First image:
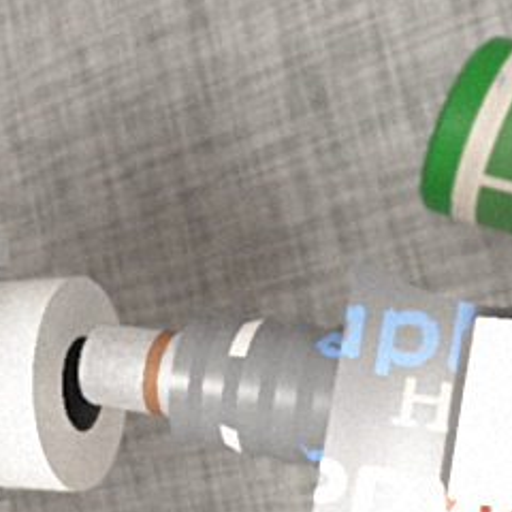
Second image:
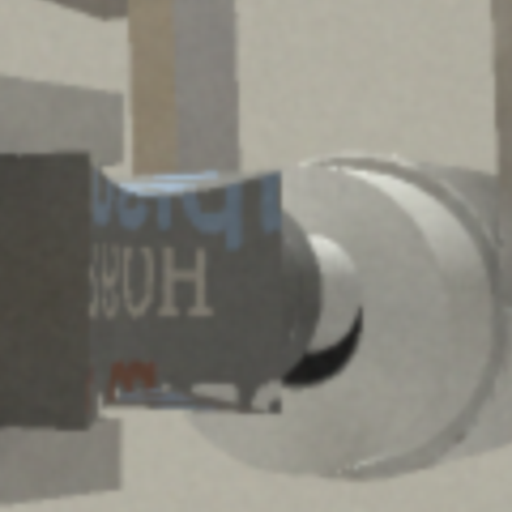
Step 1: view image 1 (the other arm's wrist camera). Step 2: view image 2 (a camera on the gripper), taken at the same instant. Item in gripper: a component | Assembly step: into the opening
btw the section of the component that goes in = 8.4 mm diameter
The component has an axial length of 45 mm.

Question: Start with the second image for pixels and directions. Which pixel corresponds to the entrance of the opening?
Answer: [295, 319]
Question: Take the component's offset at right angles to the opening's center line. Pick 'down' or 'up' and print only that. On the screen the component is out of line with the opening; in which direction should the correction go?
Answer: down
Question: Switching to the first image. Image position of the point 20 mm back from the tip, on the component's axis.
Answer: [293, 392]
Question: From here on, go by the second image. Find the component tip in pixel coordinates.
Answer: [309, 293]
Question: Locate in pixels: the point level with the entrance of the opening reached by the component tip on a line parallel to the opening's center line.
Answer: [321, 293]
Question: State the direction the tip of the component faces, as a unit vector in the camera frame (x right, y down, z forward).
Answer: [0.62, 0.00, 0.79]
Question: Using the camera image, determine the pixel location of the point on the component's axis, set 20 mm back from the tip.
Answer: [159, 292]
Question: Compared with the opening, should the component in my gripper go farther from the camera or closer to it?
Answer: It should go farther from the camera.
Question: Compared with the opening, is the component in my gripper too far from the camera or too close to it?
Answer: It's too close to the camera.
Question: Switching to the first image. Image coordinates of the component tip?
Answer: [97, 363]
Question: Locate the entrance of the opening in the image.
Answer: [83, 383]
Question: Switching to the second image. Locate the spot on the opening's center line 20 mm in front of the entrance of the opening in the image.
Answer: [186, 325]
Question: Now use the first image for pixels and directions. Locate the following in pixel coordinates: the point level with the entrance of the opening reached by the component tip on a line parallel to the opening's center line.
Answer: [75, 363]
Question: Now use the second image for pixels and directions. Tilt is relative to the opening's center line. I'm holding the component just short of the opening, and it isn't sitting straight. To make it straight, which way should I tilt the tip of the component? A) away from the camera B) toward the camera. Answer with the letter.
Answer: A
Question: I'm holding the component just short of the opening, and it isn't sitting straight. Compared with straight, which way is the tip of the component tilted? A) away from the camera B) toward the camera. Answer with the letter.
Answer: B
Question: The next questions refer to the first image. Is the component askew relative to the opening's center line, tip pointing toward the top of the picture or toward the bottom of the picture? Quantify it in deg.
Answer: 8° up
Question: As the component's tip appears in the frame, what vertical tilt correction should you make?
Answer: Tip tilted down
